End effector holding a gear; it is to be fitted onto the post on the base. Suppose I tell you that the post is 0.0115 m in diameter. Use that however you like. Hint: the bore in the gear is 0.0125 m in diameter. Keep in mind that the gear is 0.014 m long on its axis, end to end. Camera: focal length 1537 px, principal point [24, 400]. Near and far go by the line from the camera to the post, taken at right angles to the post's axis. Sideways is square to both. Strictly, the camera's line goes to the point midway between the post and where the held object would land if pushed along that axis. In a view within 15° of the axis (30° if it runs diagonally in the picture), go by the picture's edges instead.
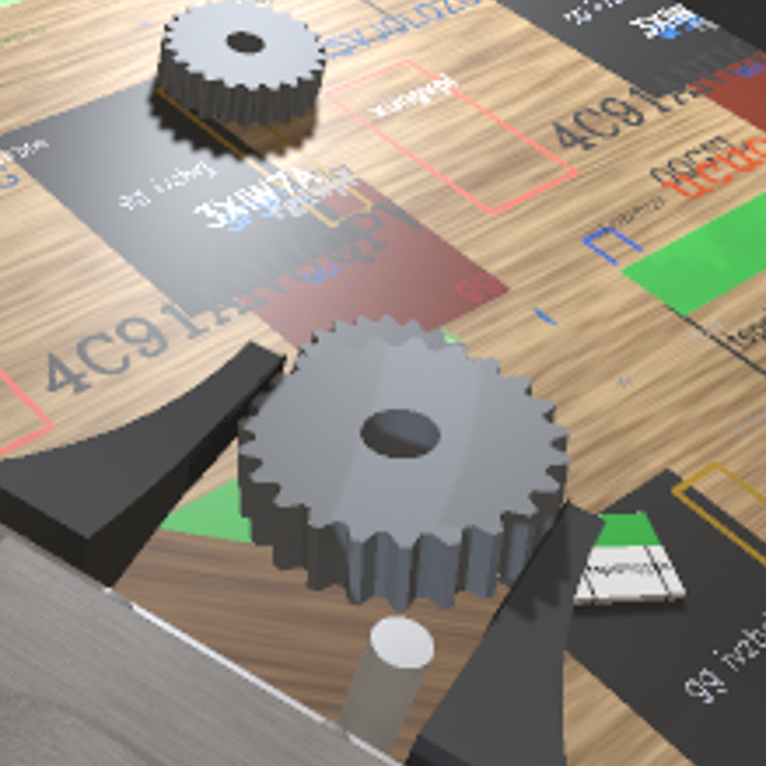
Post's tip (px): [402, 642]
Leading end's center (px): [395, 496]
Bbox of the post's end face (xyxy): [371, 616, 433, 668]
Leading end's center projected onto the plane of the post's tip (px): [349, 624]

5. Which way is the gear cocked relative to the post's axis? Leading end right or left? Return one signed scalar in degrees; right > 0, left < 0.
11

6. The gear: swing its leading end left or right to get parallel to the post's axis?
Left

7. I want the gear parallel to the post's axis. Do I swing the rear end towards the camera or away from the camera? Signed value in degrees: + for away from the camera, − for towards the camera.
-2

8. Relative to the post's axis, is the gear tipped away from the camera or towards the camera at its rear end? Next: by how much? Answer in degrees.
Away, 2 degrees
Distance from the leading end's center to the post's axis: 10 mm
